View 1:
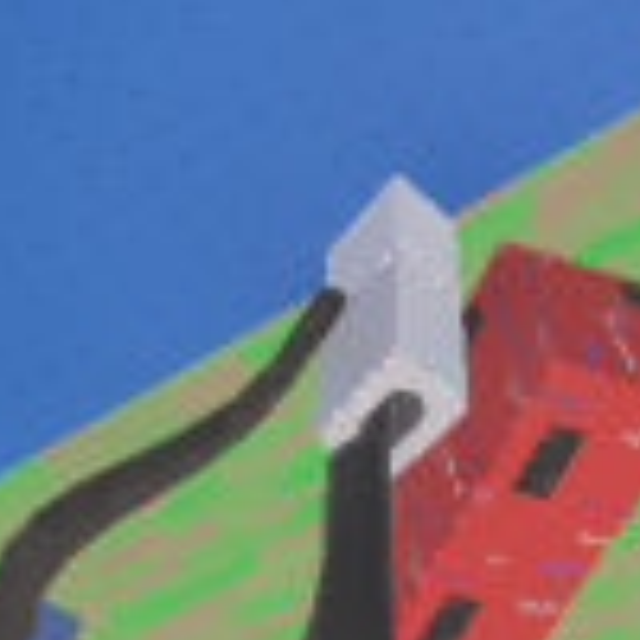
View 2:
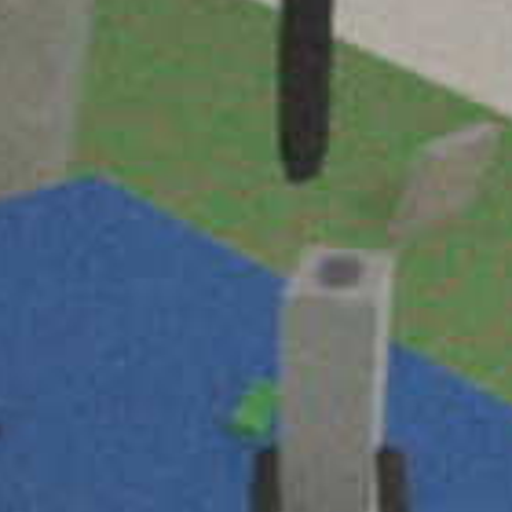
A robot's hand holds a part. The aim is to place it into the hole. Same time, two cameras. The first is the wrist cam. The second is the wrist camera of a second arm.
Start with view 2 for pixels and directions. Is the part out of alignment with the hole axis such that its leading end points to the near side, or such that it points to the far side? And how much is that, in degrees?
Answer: 1° to the near side
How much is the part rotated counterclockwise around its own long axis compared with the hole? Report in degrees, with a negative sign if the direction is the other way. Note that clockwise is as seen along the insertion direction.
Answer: -21
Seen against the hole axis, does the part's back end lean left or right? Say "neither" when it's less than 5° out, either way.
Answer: neither
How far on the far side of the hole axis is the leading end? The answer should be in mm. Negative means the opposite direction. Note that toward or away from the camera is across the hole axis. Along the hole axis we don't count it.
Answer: 1
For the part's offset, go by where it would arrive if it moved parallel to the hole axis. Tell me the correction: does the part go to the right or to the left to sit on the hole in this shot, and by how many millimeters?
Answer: To the right, 5 millimeters
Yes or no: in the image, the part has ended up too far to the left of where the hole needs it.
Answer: Yes
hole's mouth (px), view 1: [390, 421]
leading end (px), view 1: [358, 444]
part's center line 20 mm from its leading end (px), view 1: [358, 518]
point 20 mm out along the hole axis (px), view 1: [390, 492]
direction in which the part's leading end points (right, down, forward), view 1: [-0.01, -0.58, 0.81]
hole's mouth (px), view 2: [339, 271]
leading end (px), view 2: [303, 178]
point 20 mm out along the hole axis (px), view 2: [345, 132]
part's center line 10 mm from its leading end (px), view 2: [304, 104]
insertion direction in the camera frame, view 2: [-0.03, 0.88, 0.48]
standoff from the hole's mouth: 13 mm
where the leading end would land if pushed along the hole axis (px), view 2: [301, 268]
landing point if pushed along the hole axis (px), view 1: [359, 399]
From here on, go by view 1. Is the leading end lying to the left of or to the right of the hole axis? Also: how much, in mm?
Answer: 4 mm left
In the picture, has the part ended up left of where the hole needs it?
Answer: Yes
